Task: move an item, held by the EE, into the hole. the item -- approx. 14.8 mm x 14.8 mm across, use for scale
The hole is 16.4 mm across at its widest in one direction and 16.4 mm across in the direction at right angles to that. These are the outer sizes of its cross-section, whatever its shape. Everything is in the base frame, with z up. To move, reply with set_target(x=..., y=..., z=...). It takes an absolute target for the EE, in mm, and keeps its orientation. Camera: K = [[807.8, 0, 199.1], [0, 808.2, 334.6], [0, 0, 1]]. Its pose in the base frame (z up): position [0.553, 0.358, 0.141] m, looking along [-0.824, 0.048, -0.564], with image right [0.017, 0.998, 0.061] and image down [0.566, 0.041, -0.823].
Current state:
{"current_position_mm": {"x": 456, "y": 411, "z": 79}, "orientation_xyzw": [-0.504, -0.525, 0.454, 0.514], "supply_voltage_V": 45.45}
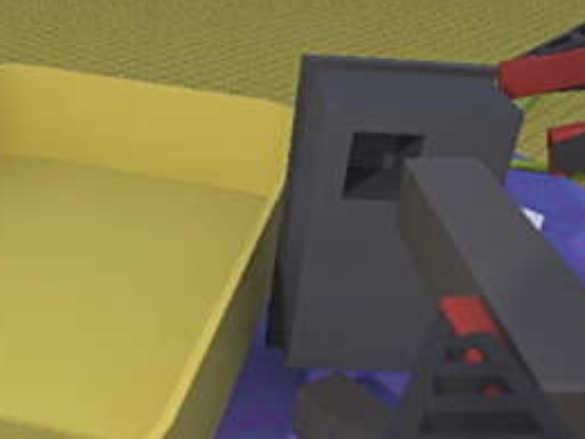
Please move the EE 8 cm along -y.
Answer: set_target(x=456, y=331, z=79)
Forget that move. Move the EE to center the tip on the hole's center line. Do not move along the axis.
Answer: set_target(x=456, y=405, z=75)
